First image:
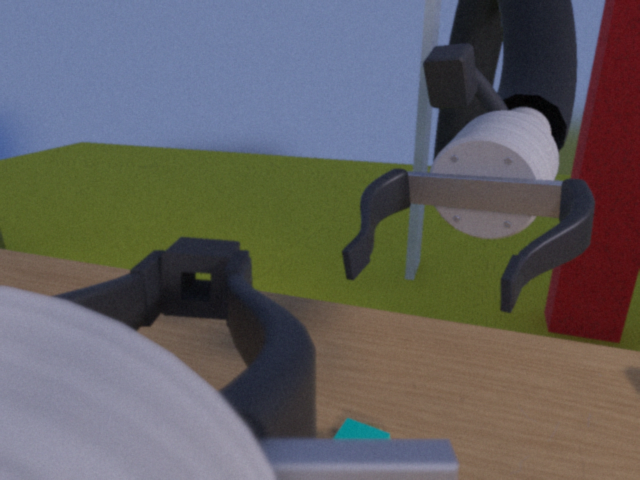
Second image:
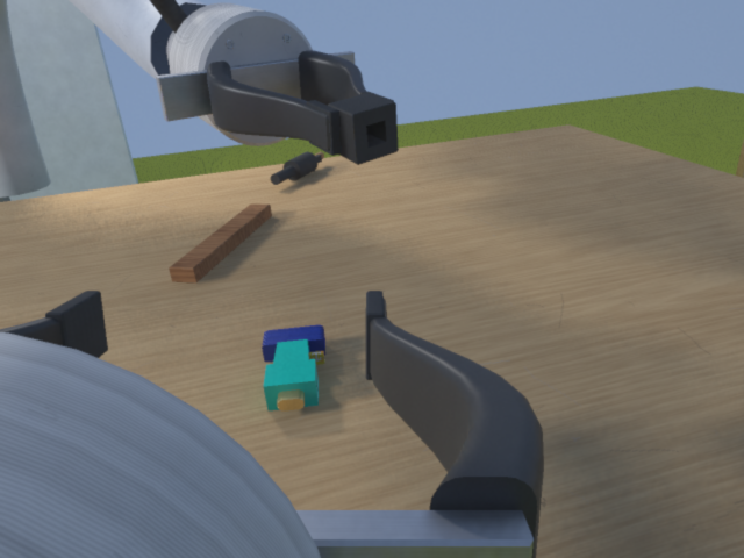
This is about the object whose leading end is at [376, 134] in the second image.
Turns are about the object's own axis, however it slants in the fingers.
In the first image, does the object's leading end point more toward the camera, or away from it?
Away
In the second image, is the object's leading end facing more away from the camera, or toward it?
Toward
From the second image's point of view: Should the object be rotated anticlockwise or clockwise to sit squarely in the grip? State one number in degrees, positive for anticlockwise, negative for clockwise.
-5
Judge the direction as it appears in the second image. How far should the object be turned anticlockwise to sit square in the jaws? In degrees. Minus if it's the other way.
-5
